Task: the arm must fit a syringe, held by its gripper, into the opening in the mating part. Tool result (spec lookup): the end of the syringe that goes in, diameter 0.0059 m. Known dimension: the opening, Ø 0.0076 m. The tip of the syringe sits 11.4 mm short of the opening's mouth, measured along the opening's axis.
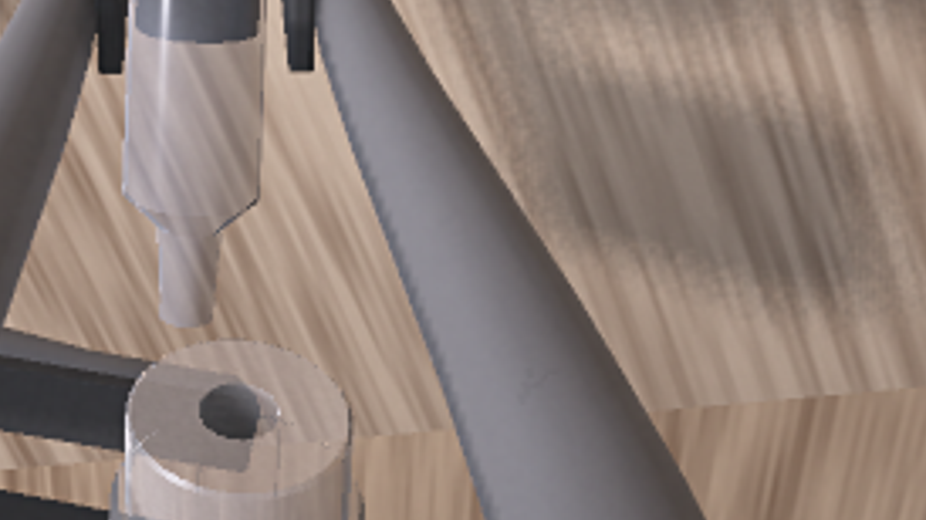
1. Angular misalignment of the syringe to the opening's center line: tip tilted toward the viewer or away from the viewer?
toward
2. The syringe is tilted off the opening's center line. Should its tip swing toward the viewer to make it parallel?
no
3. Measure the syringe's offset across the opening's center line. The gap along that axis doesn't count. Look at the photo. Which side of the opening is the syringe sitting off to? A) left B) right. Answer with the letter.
A
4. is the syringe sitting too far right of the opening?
no
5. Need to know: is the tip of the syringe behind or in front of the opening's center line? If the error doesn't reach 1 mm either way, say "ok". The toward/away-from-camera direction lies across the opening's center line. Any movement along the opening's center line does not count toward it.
in front
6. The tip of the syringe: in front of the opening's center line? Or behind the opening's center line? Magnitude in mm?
in front, 2.4 mm
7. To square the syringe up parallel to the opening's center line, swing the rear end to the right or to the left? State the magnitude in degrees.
left, 1°
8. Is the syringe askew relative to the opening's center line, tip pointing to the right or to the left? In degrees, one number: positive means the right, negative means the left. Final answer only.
-1
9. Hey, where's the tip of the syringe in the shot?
(186,316)
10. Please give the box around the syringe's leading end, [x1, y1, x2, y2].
[160, 305, 212, 327]
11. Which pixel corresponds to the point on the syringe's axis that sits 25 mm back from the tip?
(196,39)
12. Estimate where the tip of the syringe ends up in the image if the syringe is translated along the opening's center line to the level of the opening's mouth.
(184,426)
